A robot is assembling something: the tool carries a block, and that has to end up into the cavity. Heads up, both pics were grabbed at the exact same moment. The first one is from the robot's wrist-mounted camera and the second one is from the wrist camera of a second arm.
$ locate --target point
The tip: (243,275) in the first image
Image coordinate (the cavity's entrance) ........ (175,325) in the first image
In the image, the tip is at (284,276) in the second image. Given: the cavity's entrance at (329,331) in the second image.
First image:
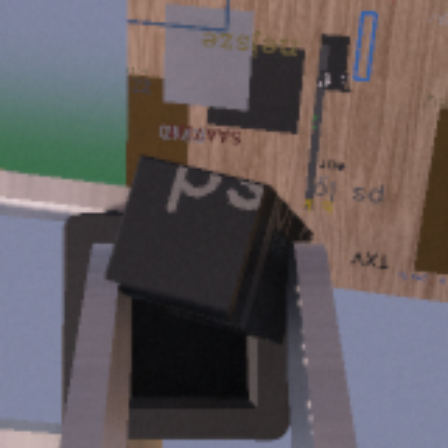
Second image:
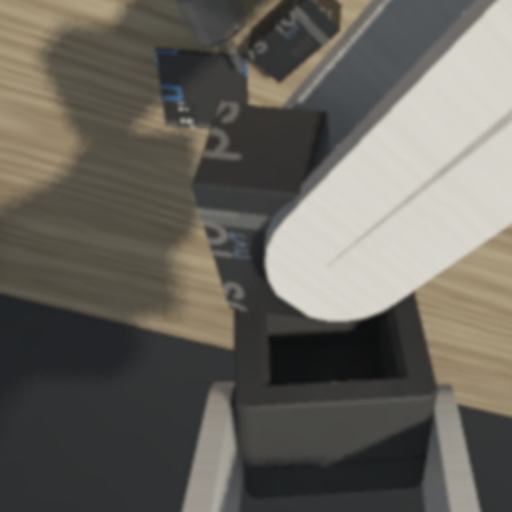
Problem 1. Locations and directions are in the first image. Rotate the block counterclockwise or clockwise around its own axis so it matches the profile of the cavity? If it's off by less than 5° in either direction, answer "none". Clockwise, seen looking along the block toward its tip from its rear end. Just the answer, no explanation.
counterclockwise

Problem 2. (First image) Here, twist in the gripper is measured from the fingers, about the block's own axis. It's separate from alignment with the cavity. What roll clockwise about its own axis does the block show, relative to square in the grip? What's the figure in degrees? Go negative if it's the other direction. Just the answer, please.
17

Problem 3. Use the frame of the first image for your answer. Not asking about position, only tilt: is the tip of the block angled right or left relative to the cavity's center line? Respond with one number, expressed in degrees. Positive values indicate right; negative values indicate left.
14

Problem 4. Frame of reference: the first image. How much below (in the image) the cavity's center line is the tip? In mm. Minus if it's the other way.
-6

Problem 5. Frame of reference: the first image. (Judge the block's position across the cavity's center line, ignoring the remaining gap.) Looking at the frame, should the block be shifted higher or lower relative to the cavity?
Lower

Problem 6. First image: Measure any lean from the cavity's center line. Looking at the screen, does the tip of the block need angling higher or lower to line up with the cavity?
Higher

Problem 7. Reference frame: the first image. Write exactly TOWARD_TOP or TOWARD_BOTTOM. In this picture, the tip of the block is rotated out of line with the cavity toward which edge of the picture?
TOWARD_BOTTOM
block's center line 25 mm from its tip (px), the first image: (192,241)
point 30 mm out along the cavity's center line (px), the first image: (165,321)
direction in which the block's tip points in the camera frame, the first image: [0.29, 0.14, 0.95]
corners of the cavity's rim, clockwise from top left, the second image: (265,294), (383,288), (400,373), (269,380)
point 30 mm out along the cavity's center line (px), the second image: (331,163)
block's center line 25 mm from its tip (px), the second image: (263,166)
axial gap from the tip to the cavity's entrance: 4 mm
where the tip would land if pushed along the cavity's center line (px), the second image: (285,296)
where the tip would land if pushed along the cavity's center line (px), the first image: (242,277)
